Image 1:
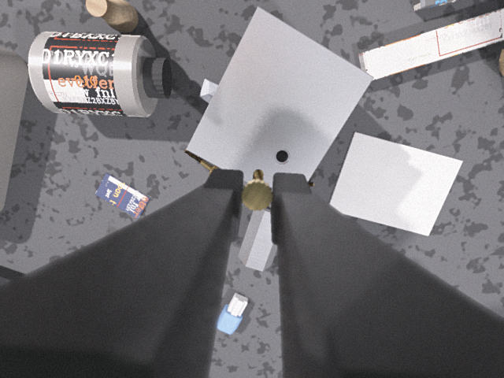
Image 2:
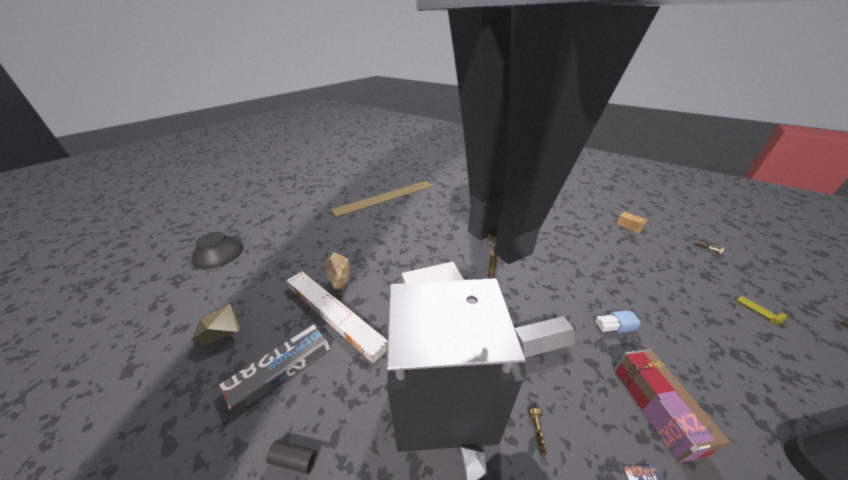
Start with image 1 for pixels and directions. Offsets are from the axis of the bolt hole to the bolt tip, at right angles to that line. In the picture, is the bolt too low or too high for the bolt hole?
It's too low in the picture.
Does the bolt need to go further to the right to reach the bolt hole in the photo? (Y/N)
Y
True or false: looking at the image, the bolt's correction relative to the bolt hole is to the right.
True
